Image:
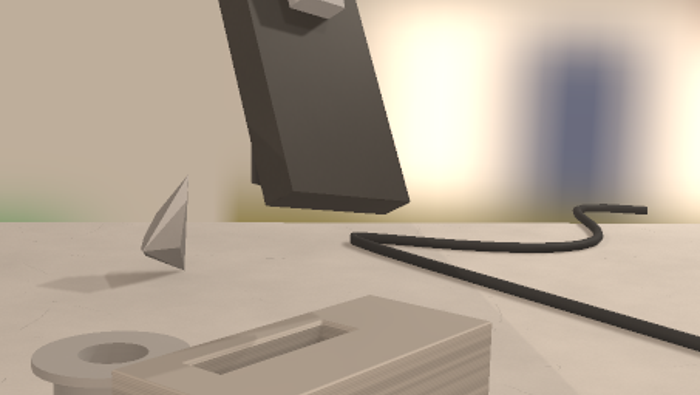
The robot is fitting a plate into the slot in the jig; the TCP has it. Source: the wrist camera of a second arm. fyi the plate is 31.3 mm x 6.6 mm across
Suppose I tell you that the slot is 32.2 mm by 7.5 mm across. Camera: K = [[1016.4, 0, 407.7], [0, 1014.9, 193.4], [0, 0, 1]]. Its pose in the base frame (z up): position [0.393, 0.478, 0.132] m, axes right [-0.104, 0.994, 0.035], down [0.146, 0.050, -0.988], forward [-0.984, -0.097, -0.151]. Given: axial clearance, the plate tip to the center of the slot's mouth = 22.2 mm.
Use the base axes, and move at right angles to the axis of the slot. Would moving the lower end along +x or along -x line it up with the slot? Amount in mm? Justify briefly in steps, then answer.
Move right ≈ -10.8 mm, along [-0.19, 0.98, 0.00]
Move to the far side ≈ -11.0 mm, along [-0.98, -0.19, 0.00]
x: -10.8 × -0.19 + -11.0 × -0.98 = 12.8 mm
Answer: +x, 12.8 mm
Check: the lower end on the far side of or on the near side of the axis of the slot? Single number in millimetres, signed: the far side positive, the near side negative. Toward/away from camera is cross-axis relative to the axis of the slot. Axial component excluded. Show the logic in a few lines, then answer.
Lower end at (342, 204), slot at (276, 344)
Gap along the axis ≈ 22.2 mm
Pushed straight in, it lands at (339, 326)
Its miss has a component of 18.5 px to the far side
Scale that way ≈ 1.68 px/mm
Offset = 18.5 / 1.68 = 11.0 mm
Answer: 11.0
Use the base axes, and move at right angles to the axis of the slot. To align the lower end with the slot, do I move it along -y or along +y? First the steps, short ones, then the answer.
Move right ≈ -10.8 mm, along [-0.19, 0.98, 0.00]
Move to the far side ≈ -11.0 mm, along [-0.98, -0.19, 0.00]
y: -10.8 × 0.98 + -11.0 × -0.19 = -8.5 mm
Answer: -y
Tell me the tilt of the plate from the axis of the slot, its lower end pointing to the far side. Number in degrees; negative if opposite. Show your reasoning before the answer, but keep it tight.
If it were straight, the plate would be seen about 81° from end-on
It's seen about 106° from end-on
Its top leans 106 - 81 = 25° to the far side, so its lower end points to the near side
Answer: -25
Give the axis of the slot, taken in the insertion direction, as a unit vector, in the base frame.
[0.00, 0.00, -1.00]
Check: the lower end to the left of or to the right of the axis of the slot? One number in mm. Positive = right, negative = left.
10.8
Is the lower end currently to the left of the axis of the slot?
No
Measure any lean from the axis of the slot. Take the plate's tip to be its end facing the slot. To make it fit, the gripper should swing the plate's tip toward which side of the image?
Left
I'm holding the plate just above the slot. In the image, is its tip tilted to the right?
Yes
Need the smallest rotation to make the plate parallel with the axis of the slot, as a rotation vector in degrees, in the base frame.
[-19, 22, 0]
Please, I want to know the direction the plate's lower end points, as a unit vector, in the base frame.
[0.37, 0.32, -0.87]
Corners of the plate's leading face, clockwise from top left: (265, 206), (293, 192), (410, 202), (384, 215)
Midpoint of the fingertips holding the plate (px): (296, 21)
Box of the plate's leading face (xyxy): [265, 192, 410, 215]
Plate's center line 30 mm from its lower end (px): (304, 52)
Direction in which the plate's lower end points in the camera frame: [0.25, 0.93, -0.27]
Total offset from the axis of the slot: 15.4 mm
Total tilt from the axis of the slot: 29°
